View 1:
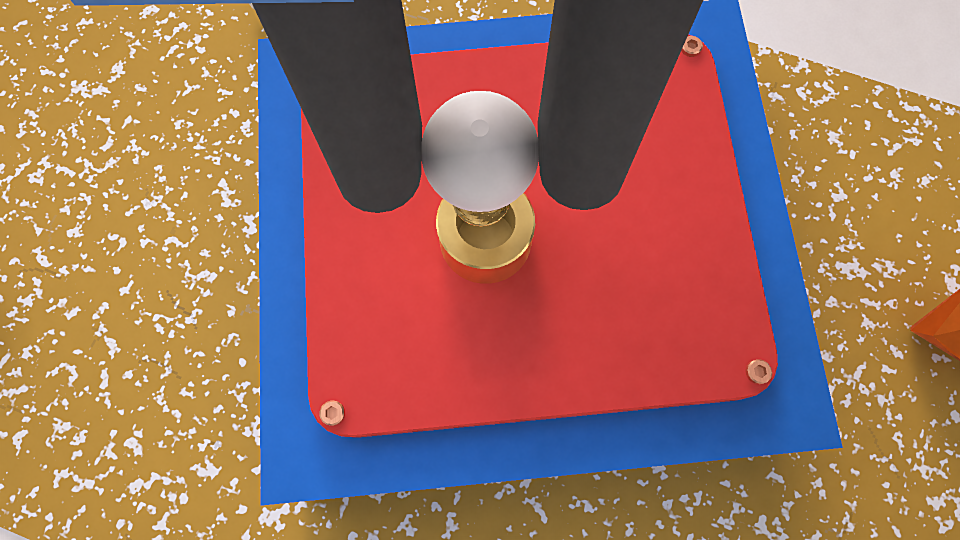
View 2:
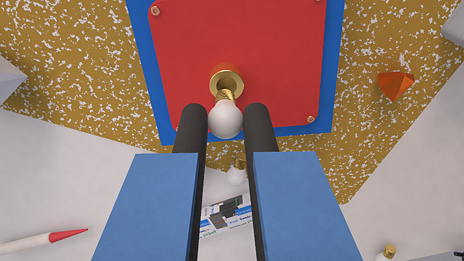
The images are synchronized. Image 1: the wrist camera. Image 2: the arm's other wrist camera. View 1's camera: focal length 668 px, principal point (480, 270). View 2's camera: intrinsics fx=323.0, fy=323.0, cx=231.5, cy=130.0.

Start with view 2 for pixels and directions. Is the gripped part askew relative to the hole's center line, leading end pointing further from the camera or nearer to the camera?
Nearer
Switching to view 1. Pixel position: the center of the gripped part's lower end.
(481, 198)
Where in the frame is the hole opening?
(485, 220)
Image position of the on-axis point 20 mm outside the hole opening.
(485, 184)
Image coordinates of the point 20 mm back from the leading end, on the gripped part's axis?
(480, 162)
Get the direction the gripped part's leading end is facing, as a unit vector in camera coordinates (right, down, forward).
[0.01, 0.20, 0.98]
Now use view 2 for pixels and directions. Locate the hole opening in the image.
(226, 86)
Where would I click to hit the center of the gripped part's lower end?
(225, 97)
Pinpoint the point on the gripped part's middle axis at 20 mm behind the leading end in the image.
(225, 116)
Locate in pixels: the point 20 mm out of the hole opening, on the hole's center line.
(226, 101)
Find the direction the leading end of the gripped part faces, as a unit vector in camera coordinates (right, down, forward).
[-0.02, -0.60, 0.80]
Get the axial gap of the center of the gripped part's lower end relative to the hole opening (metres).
0.0139 m
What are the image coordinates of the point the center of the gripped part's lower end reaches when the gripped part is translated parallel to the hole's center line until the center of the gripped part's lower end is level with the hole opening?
(225, 86)
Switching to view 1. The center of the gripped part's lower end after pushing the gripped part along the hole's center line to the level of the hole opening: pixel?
(481, 222)
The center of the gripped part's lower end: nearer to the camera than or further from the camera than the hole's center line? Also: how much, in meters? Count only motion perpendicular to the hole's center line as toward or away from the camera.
Nearer, 0.0004 m
